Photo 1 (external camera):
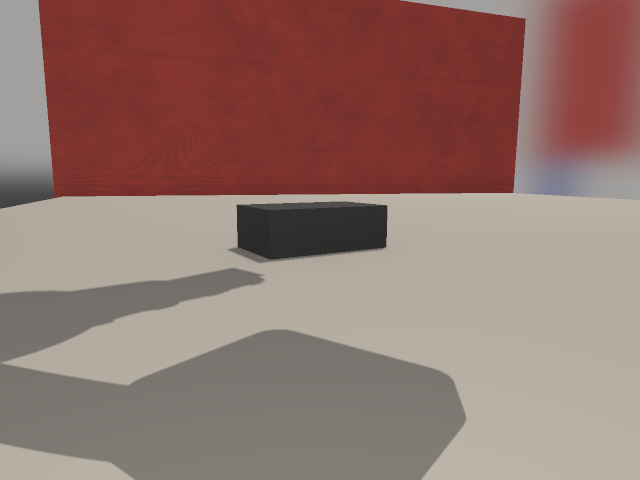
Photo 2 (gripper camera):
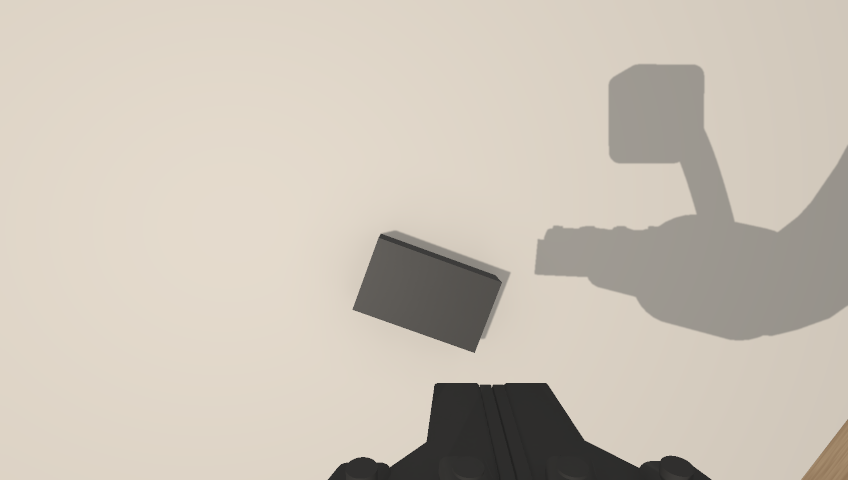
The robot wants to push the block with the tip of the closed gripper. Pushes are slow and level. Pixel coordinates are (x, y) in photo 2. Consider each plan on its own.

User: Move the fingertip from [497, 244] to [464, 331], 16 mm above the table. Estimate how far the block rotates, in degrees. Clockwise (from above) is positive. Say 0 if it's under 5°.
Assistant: 54

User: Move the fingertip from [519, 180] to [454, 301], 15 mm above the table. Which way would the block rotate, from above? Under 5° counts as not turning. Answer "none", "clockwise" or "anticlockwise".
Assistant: clockwise

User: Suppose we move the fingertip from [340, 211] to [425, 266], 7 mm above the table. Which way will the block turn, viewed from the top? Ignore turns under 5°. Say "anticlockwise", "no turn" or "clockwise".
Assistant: clockwise

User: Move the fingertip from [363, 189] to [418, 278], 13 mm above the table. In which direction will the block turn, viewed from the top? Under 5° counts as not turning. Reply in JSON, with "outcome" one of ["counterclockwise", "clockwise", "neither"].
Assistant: {"outcome": "counterclockwise"}

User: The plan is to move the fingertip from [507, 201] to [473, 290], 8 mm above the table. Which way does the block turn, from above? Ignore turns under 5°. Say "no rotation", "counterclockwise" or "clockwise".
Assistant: clockwise

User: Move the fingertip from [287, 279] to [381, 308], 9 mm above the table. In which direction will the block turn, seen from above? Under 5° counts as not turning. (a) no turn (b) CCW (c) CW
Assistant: b

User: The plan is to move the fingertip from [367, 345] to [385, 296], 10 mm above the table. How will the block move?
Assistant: It slides, and turns clockwise by about 20° (seen from above).
